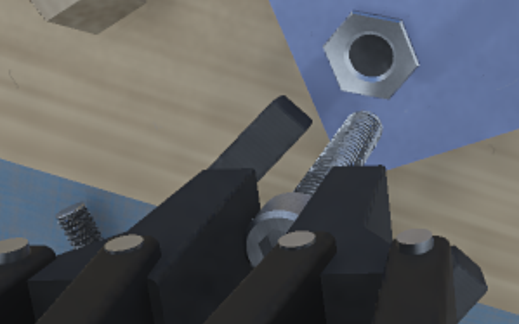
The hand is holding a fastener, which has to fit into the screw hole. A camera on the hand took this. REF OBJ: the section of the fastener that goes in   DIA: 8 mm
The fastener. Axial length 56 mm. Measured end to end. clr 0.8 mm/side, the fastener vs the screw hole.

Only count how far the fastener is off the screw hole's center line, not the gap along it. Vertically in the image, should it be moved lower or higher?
Higher
